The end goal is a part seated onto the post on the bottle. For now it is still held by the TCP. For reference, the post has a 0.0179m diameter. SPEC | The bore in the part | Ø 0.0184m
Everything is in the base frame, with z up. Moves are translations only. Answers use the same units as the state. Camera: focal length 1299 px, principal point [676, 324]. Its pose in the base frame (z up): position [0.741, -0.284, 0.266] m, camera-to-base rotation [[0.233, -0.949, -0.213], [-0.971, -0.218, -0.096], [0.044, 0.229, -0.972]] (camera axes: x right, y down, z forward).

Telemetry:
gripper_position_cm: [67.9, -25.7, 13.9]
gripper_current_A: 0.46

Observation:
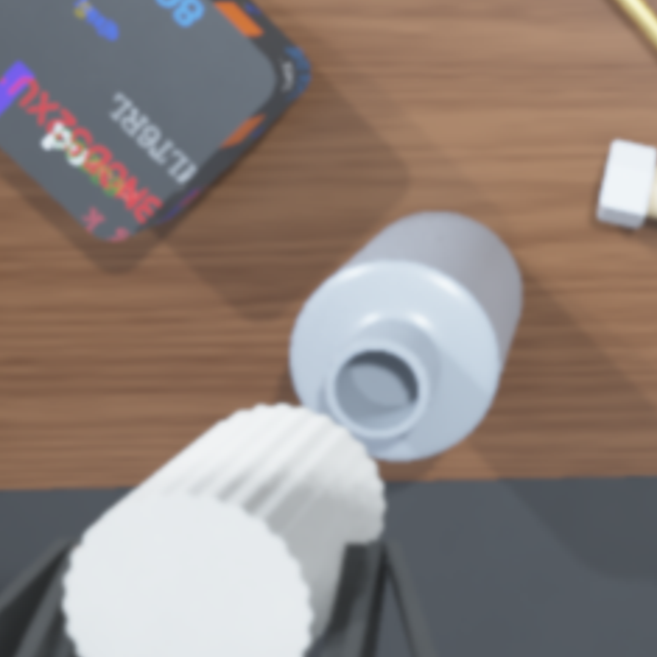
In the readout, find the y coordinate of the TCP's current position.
-25.7 cm

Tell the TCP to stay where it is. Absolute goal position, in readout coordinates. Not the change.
[67.9, -25.7, 13.9]

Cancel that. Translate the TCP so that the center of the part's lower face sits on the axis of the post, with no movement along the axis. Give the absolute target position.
[67.1, -25.6, 13.9]
